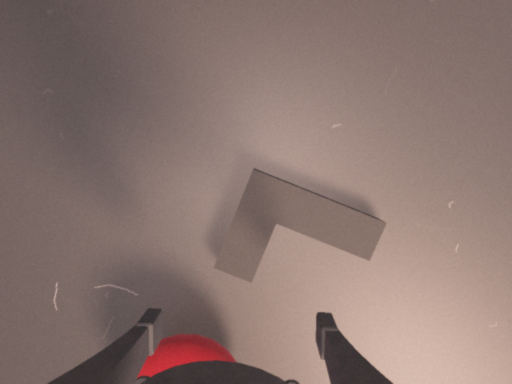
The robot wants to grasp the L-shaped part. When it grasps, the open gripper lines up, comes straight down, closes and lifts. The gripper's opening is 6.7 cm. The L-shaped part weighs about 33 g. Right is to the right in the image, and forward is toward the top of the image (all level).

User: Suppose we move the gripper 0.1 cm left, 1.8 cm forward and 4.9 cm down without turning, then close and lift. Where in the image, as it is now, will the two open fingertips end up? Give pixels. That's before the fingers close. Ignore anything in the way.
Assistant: [184, 251] and [301, 253]

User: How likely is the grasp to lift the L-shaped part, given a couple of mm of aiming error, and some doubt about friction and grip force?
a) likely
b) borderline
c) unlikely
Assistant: a

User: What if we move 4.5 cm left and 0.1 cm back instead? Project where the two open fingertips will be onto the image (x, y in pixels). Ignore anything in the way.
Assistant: [62, 324] and [213, 327]
